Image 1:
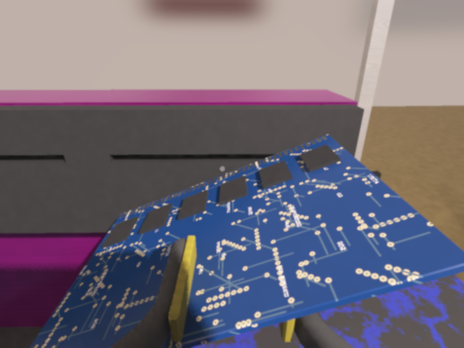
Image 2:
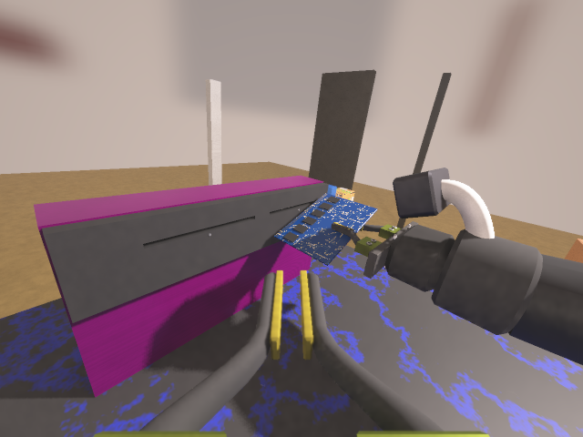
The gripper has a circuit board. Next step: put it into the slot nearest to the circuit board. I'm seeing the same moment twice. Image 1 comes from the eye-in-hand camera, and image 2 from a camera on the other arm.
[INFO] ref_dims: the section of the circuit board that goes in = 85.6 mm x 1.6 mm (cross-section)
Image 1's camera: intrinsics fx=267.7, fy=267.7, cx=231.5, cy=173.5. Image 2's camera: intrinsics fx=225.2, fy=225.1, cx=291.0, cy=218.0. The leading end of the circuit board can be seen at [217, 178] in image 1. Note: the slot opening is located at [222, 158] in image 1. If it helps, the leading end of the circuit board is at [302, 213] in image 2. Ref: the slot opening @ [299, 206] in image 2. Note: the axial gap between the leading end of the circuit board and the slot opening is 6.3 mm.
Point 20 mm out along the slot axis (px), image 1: [220, 180]
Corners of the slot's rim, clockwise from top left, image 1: [110, 154], [332, 153], [331, 161], [112, 162]
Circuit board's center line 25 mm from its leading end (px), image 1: [213, 215]
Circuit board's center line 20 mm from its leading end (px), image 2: [317, 219]
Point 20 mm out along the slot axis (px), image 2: [314, 211]
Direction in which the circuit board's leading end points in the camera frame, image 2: [-0.73, -0.32, 0.61]
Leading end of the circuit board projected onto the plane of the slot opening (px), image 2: [297, 211]
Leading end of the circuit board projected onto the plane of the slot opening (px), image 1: [218, 171]
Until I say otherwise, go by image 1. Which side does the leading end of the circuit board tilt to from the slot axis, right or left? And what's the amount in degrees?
1 deg right
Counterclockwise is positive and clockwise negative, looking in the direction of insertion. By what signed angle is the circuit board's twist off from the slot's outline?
+23°
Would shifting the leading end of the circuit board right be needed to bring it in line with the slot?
Yes
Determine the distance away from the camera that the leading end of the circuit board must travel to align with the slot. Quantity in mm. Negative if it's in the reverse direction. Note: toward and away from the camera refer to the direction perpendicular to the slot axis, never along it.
-5.9
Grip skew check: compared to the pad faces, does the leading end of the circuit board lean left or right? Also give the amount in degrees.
0 deg
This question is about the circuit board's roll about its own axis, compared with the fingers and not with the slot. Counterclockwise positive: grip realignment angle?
-23°
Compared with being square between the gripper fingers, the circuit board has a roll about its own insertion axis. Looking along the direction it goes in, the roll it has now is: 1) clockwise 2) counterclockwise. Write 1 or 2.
2
